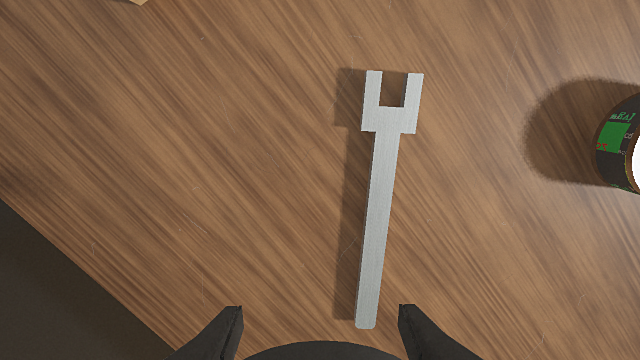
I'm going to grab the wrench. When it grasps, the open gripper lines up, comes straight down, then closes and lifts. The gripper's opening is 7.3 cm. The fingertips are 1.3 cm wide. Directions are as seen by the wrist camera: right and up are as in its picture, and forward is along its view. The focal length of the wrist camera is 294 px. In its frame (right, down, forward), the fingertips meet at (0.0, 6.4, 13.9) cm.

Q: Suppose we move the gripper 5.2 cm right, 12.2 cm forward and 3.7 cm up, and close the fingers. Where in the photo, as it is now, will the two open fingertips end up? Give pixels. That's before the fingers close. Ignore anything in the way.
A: (337, 210) and (420, 210)

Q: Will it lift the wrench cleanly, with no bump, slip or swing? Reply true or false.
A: true

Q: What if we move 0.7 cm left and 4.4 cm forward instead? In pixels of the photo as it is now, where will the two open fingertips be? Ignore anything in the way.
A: (250, 283) and (368, 282)

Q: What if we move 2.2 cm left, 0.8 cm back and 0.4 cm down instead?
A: (188, 334) and (353, 332)
